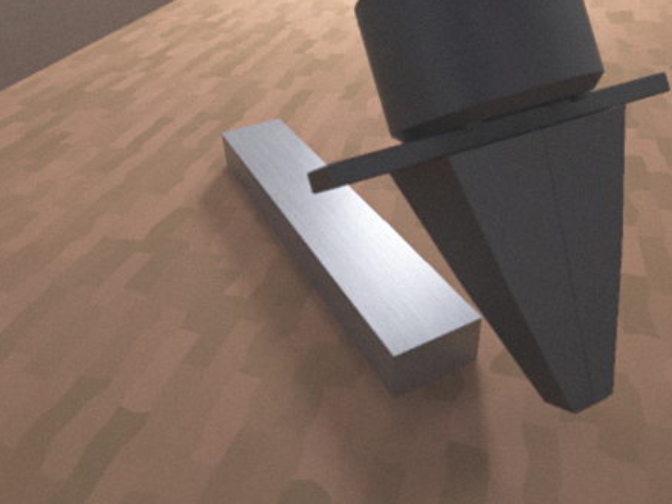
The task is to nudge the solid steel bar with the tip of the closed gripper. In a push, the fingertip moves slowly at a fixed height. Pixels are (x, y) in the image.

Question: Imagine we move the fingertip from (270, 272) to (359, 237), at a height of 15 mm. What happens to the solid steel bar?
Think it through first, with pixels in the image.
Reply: In the image, it goes mostly right.
The center of mass is at (321, 221). Projected to the push's height, it's at (320, 213).
The push's line passes below the center of mass.
Pushing right, below the center of mass, turns it counterclockwise.
Answer: It slides, and turns counterclockwise by about 20° (seen from above).
